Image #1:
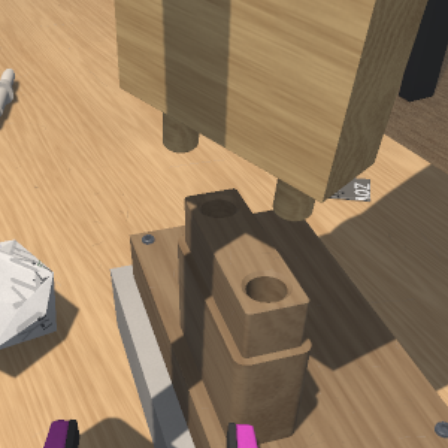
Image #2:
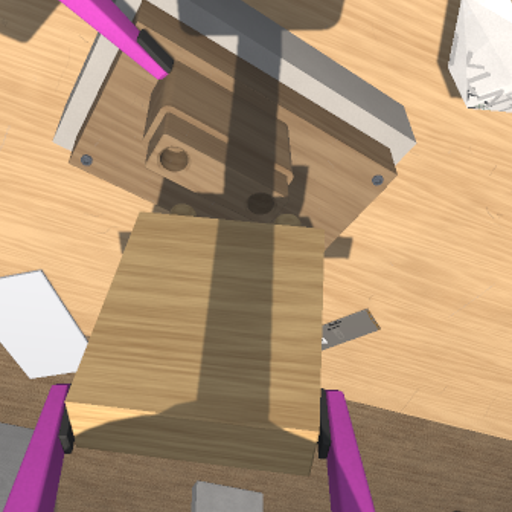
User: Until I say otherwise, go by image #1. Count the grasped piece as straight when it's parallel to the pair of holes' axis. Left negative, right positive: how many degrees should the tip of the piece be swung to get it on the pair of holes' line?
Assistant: 3.1°
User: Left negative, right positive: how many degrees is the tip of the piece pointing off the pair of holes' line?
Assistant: -3.1°
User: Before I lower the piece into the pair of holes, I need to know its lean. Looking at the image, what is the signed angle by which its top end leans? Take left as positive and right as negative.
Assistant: -3.1°
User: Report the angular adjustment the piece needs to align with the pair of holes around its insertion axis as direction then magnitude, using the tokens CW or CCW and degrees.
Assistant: CW 30.2
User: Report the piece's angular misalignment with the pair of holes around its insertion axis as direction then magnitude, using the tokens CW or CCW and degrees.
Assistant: CCW 30.2
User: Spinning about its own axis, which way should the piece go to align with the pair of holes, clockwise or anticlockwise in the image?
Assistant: It should go clockwise.
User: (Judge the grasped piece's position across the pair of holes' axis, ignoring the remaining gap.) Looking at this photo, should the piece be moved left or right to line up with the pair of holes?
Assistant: It should be moved right.
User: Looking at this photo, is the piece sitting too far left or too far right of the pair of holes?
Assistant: It's sitting too far left.
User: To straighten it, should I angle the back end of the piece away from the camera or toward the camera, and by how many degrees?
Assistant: Away from the camera, 7.0 degrees
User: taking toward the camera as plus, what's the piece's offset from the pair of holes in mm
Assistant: -6 mm
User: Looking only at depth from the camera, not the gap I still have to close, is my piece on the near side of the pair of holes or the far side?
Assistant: It's on the far side.
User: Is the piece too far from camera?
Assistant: Yes
